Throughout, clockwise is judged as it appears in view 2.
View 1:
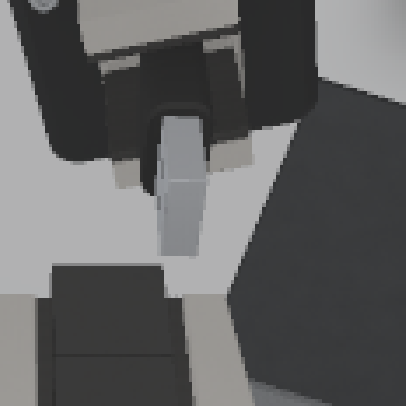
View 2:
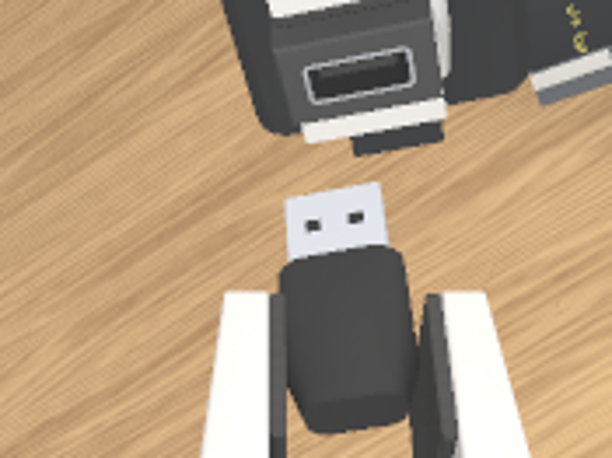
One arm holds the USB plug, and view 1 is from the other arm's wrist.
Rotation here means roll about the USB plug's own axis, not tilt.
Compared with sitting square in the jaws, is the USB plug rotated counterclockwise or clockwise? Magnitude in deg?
Counterclockwise, 13 deg
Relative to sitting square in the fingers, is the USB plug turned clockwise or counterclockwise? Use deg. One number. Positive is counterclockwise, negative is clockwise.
13
